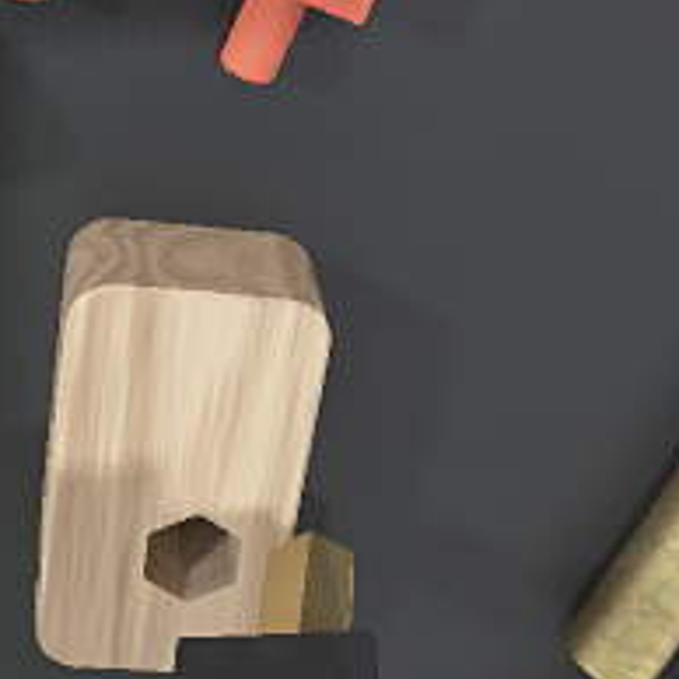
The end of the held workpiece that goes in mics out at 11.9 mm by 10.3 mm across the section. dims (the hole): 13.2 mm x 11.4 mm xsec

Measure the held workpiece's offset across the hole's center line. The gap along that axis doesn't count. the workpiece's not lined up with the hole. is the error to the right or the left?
to the right

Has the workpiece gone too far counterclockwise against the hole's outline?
Yes

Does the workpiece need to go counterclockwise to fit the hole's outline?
No

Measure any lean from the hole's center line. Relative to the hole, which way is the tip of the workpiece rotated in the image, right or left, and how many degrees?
Right, 11 degrees

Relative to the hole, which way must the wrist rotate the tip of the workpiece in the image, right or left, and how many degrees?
Left, 11 degrees

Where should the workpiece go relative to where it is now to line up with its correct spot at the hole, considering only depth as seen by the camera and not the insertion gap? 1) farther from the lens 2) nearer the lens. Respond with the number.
2

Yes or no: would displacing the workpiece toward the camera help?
Yes

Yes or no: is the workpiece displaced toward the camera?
No
